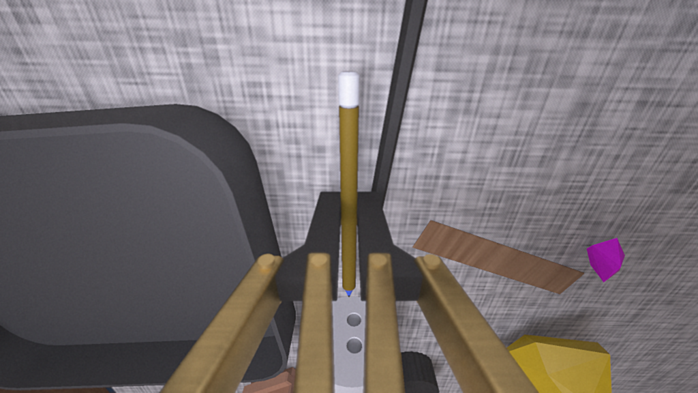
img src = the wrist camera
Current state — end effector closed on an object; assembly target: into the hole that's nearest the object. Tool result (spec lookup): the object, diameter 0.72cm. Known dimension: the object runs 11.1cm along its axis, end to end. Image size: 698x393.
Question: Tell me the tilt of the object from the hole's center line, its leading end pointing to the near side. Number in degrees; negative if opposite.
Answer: 0

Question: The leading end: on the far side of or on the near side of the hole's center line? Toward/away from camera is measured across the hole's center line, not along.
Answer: far side

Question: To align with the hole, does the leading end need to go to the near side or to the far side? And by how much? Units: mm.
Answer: 2.2 mm to the near side

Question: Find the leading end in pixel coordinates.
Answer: (348, 296)

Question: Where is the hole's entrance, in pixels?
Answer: (353, 319)

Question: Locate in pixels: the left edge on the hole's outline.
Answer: (346, 319)

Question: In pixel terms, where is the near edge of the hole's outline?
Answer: (353, 325)

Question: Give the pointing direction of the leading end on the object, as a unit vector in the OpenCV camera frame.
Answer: [0.00, 0.86, 0.51]

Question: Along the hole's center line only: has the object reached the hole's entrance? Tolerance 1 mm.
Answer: no

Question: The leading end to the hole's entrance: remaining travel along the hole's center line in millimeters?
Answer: 16.5 mm

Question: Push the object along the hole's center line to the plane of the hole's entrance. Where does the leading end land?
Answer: (348, 315)
